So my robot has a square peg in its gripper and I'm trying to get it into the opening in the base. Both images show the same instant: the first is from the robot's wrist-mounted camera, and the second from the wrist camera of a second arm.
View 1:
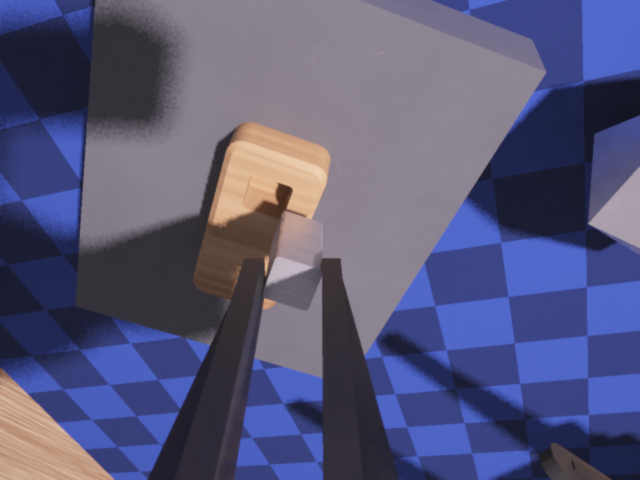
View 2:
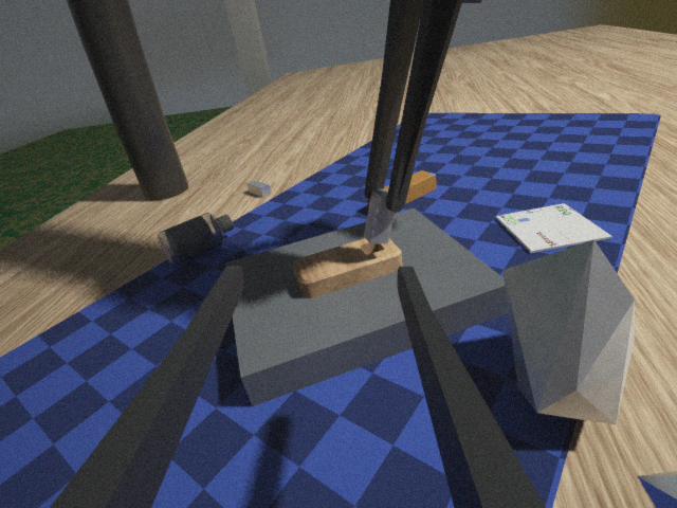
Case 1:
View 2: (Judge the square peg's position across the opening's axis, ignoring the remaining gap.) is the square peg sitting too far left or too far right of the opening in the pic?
too far right
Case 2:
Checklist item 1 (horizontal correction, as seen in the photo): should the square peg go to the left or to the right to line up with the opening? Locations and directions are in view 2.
Left
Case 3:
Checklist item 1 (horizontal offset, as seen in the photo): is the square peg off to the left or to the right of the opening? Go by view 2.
Right
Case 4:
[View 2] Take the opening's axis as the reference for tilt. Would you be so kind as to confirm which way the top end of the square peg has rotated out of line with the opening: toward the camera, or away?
Away
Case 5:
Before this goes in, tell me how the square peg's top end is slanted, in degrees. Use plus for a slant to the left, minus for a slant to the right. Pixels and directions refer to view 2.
-17°
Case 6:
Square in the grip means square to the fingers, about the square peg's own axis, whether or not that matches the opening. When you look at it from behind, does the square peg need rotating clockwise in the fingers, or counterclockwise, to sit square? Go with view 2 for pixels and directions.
counterclockwise
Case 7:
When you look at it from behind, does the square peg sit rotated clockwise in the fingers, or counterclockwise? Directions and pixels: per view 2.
clockwise
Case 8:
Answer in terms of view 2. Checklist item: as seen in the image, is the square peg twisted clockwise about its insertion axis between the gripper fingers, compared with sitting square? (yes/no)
Yes
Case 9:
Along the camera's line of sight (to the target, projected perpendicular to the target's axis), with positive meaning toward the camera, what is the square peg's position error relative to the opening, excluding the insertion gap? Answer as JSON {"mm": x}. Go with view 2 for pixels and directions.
{"mm": 10.2}
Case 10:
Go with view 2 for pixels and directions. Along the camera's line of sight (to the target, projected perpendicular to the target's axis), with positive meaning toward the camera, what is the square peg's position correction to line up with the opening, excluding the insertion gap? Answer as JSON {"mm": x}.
{"mm": -10.2}
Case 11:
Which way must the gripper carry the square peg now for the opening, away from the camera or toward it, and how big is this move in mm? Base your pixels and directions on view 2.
Away from the camera, 10.2 mm.
